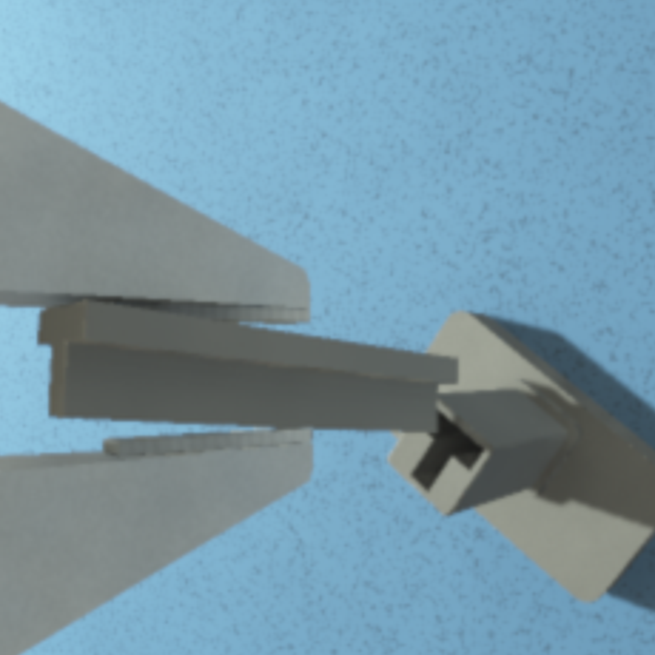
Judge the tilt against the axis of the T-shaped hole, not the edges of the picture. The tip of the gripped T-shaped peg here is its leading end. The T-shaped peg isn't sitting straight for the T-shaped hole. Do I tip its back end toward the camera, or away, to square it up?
Toward

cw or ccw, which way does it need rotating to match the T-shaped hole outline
cw

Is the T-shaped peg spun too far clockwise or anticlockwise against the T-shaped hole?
anticlockwise

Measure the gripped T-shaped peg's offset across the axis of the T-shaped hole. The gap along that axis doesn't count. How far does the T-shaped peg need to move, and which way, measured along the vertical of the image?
11.0 mm toward the bottom

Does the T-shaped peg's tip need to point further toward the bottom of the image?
No

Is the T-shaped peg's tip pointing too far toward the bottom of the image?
Yes
